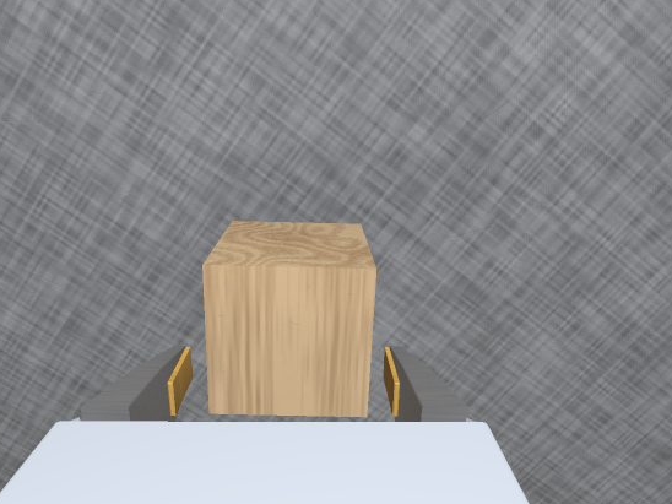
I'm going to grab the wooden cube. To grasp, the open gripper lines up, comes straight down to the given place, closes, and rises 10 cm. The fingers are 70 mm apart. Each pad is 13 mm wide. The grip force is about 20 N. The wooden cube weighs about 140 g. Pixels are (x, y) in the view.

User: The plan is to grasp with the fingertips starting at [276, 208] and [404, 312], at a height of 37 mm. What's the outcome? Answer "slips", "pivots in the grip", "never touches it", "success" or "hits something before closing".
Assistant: slips
